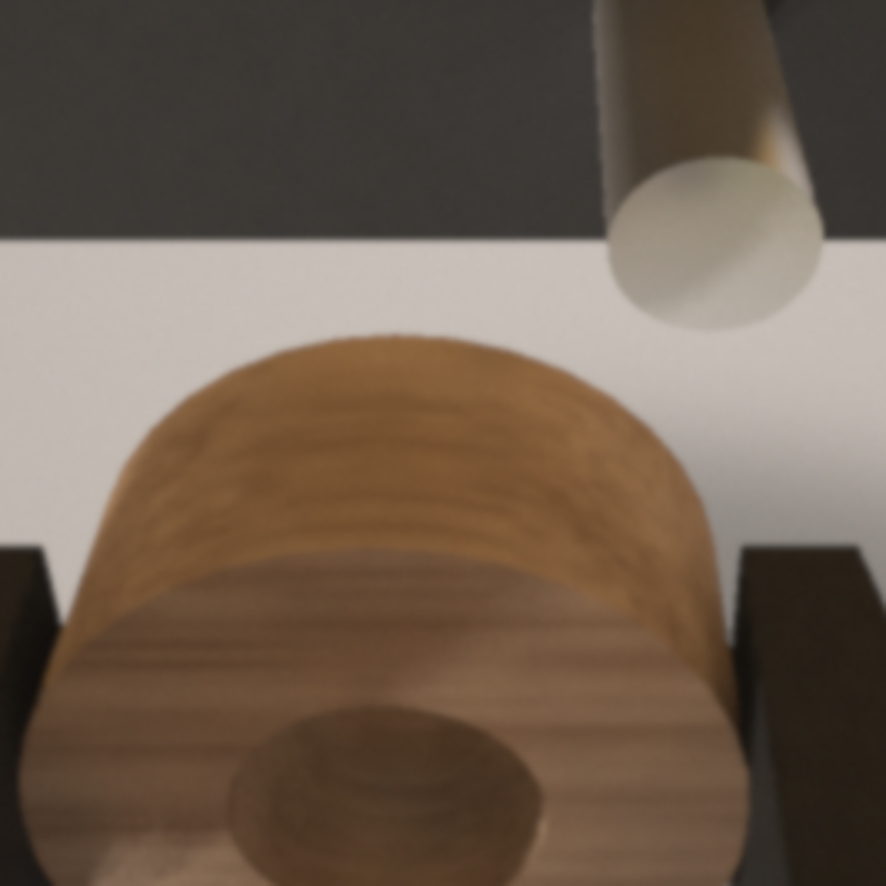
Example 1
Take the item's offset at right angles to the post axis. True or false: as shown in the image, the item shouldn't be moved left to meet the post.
True
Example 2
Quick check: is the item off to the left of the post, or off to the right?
It's off to the left.
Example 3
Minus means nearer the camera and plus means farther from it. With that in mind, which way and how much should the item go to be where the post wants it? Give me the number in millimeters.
-3.9 mm
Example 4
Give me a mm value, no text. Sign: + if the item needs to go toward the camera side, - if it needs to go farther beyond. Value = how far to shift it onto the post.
3.9
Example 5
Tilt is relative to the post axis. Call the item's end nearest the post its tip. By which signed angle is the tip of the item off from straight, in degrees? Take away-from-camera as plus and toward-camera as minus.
+3°
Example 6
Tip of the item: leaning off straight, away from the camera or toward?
Away
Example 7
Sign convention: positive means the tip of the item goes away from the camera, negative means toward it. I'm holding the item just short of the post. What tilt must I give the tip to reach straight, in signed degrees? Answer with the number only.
-3
